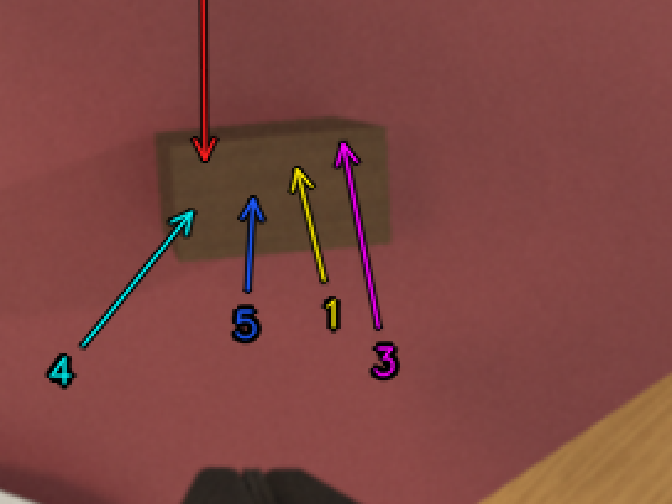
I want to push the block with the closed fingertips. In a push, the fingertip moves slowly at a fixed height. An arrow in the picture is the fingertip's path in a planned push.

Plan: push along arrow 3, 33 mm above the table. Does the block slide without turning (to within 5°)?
No.
